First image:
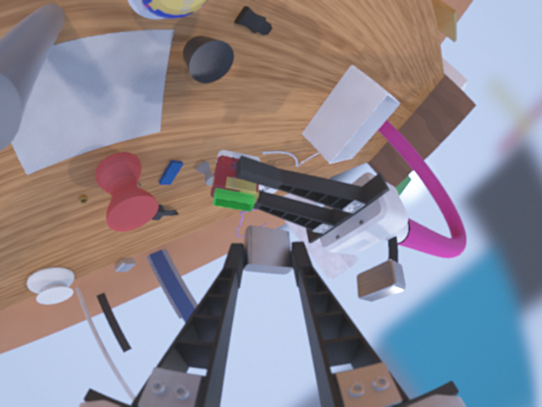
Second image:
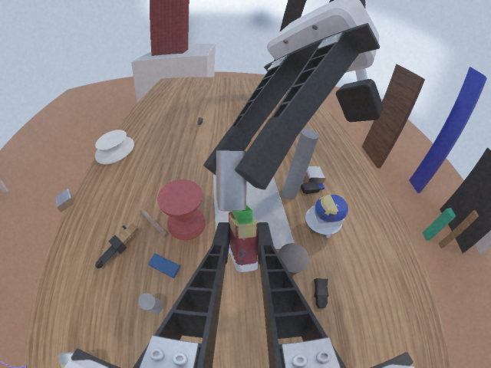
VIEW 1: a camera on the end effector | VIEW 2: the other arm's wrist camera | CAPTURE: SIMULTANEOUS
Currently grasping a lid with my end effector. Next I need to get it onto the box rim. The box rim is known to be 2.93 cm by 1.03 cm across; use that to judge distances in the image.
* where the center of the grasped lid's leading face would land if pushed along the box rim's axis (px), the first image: (266,220)
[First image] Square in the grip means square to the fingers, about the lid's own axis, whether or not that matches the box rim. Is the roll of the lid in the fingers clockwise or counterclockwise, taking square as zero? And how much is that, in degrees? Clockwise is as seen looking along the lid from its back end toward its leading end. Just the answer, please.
21° clockwise
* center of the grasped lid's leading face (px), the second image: (229,202)
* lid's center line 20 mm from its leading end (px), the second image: (229,168)
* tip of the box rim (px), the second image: (241,206)
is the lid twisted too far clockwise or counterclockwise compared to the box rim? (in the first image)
clockwise
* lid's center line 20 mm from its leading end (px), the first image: (267,256)
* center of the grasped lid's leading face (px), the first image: (266,232)
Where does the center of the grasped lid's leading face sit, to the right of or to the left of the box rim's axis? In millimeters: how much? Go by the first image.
25.9 mm right
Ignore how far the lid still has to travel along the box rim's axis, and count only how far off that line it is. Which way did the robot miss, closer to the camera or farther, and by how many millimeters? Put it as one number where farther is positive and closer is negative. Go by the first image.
+19.2 mm
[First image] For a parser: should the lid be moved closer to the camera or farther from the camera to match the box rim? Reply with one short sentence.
It should be moved closer to the camera.
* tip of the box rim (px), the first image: (233,205)
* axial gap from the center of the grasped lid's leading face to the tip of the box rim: 10.9 mm
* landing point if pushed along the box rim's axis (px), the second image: (230,220)
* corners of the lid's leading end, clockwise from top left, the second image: (215,196), (237,196), (247,210), (218,211)
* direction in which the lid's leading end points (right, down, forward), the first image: [-0.05, -0.79, 0.61]
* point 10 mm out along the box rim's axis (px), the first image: (231,216)
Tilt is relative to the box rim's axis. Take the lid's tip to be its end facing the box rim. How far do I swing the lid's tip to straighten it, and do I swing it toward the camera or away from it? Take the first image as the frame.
2°, toward the camera
